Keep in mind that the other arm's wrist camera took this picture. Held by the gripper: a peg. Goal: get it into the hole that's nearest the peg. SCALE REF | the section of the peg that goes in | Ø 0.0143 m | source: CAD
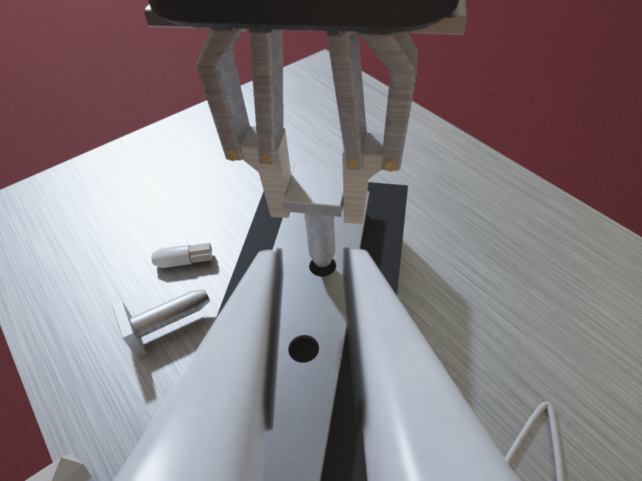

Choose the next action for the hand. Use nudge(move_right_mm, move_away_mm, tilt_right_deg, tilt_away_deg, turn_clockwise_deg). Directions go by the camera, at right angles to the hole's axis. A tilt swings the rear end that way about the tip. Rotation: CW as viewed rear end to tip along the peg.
nudge(-0.2, 0.0, 0, 0, 0)
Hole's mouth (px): (322, 265)
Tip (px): (322, 261)
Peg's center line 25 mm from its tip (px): (320, 230)
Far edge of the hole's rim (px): (321, 255)
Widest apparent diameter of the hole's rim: 27 px
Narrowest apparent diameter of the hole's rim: 21 px
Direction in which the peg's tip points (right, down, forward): [0.05, 0.66, 0.75]
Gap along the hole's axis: 4 mm
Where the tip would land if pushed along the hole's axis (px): (323, 265)
